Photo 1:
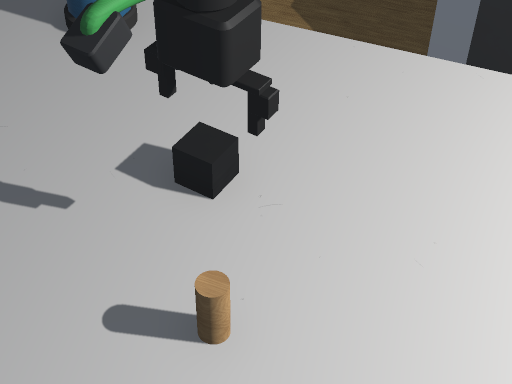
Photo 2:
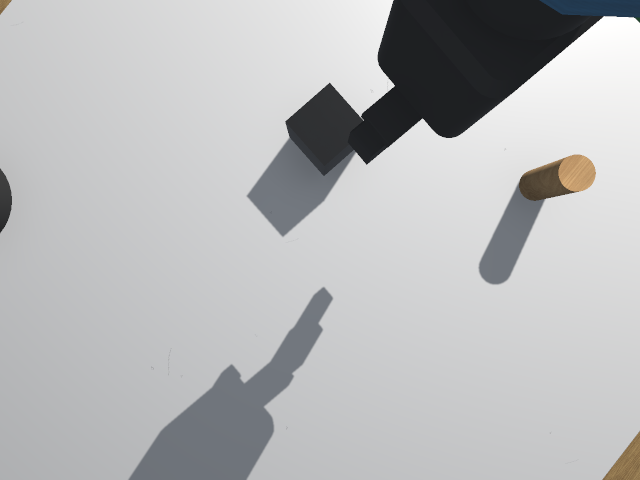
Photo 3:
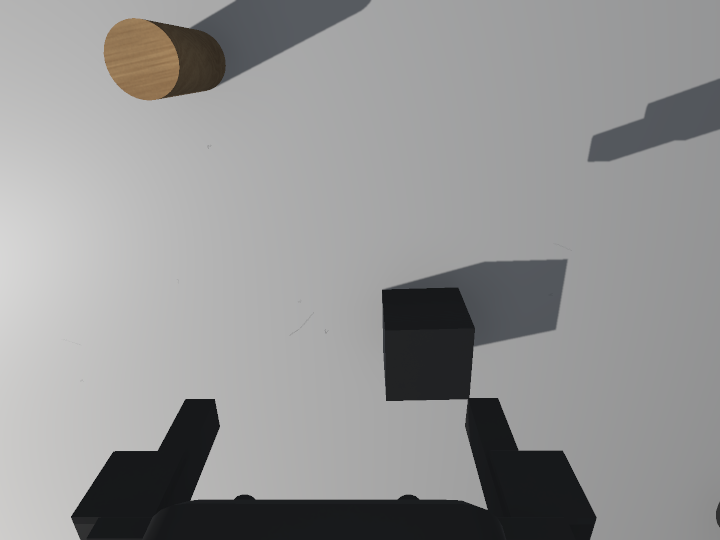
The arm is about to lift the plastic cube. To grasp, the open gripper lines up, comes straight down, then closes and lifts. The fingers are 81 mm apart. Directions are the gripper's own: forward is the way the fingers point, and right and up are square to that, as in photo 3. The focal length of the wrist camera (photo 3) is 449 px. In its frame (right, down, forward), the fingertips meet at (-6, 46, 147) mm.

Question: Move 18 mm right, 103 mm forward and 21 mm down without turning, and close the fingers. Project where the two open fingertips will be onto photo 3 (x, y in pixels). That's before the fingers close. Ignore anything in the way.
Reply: (312, 310) and (458, 309)

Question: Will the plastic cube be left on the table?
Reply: Yes.
